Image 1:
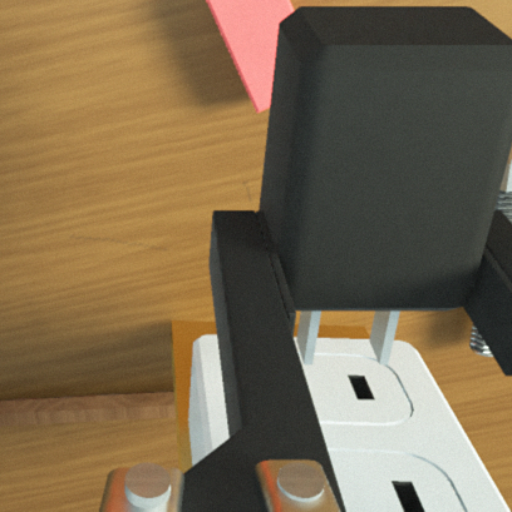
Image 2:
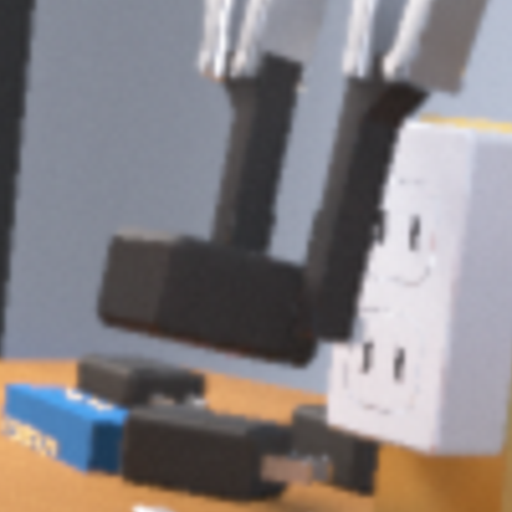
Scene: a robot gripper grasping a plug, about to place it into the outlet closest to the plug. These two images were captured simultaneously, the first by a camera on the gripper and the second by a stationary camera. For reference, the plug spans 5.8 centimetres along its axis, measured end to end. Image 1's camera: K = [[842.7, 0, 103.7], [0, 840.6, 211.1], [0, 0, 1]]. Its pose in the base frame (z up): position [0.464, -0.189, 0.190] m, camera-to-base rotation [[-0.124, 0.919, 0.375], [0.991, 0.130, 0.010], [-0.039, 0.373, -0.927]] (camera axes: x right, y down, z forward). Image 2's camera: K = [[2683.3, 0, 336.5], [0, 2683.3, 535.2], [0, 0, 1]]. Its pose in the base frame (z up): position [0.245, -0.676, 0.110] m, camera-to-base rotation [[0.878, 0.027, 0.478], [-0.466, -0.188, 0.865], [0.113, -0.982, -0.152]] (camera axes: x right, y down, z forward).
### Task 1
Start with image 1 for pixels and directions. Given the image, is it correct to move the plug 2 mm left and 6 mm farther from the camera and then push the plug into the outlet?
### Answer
Not yet. Tilt the plug's tail end 8 degrees farther from the camera, pivoting on its tip. Turn it 2 degrees clockwise, as seen from its tail end. Then make that move, and push it straight in.

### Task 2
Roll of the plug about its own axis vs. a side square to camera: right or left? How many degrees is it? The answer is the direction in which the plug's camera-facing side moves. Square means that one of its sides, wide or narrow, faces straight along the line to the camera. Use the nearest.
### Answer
20 degrees right
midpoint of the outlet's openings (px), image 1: (326, 386)
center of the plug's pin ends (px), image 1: (341, 354)
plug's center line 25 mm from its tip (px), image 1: (363, 230)
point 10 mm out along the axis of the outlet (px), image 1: (332, 338)
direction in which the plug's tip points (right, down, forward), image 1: [0.00, 0.86, 0.50]
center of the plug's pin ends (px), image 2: (347, 330)
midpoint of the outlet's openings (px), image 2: (383, 360)
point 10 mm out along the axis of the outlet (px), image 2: (347, 358)
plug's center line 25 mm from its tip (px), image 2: (258, 308)
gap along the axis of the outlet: 11 mm
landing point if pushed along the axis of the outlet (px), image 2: (386, 333)
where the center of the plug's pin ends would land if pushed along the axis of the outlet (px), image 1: (333, 406)
